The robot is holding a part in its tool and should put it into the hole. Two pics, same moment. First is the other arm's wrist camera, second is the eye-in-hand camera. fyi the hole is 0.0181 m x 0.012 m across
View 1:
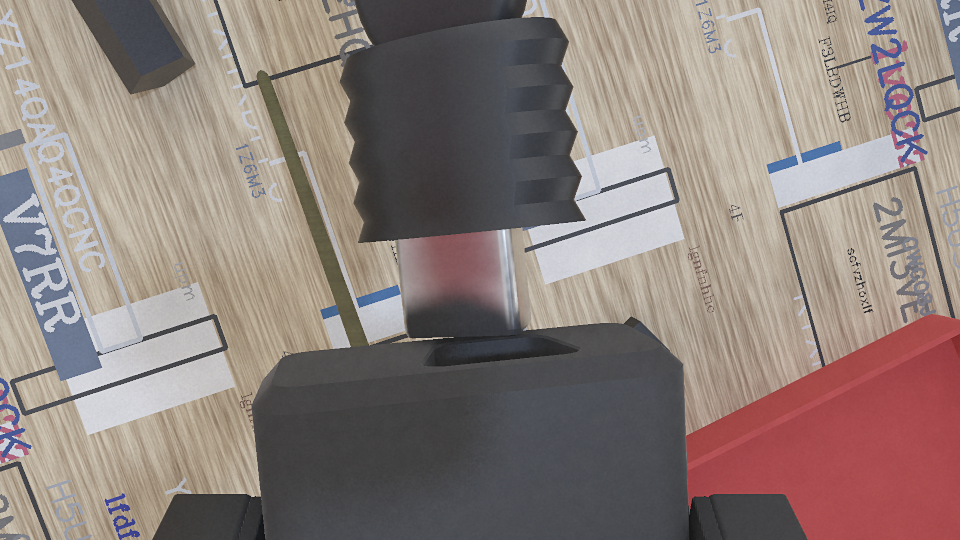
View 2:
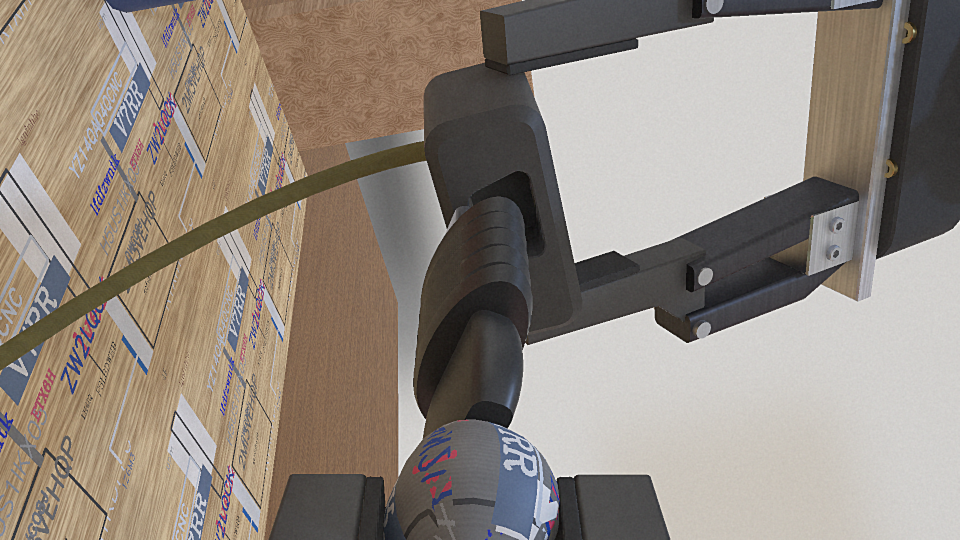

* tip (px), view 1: (476, 330)
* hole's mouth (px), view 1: (496, 348)
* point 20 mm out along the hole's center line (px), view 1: (485, 180)
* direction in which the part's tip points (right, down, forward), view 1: [0.10, 0.99, 0.06]
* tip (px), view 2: (471, 237)
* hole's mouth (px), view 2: (506, 220)
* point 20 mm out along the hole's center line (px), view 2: (517, 273)
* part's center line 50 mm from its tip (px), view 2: (470, 421)
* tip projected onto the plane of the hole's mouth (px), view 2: (471, 235)
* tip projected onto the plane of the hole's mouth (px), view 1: (476, 338)
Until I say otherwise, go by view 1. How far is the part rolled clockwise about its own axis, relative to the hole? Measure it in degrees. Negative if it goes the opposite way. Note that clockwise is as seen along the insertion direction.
35.4
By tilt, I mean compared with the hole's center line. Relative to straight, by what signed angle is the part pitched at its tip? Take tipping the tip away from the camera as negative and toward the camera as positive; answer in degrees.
+3.6°
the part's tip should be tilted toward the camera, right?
no
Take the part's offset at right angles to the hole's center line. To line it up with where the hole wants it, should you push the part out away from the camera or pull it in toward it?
Pull in
